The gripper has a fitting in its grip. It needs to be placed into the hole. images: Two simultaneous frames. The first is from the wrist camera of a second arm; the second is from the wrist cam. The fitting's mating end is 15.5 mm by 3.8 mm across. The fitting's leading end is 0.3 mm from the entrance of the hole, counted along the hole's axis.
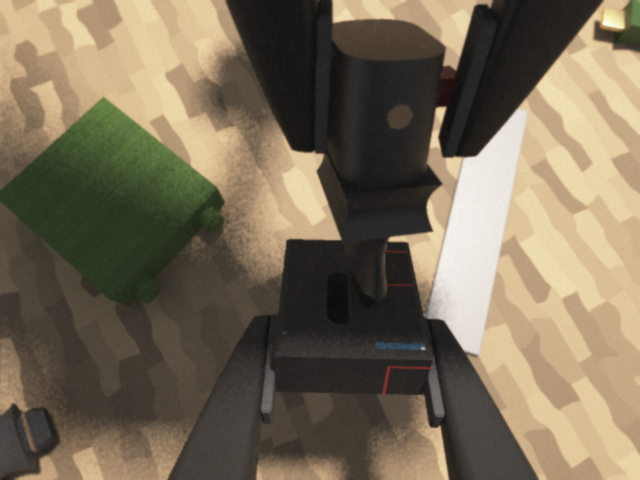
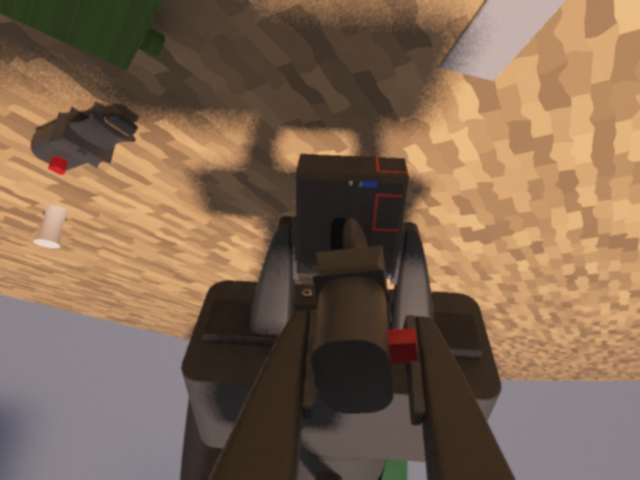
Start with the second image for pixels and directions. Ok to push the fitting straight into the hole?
No. Turn the fitting 11.7° clockwise, as seen from its back end. Move the fitting 0.6 cm left and 0.2 cm away from the camera. Then guide it straight in.

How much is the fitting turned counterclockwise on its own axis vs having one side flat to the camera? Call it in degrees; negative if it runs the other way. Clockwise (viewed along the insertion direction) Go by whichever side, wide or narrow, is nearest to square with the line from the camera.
9.1

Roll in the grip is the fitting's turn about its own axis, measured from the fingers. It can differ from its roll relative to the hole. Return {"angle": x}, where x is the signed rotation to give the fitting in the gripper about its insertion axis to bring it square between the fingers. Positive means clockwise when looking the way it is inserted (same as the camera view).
{"angle": 11.6}
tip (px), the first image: x=362, y=291
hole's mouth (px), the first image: x=338, y=296
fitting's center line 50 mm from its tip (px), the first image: x=377, y=101
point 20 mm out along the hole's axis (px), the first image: x=342, y=235
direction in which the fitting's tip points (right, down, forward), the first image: [0.00, 0.78, 0.63]
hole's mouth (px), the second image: x=339, y=239
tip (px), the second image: x=356, y=236
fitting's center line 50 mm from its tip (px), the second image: x=354, y=342
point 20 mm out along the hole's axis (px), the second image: x=337, y=275
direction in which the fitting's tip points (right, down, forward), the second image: [0.08, -0.54, 0.84]
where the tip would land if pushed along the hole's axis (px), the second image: x=356, y=235
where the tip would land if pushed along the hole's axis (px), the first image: x=362, y=292
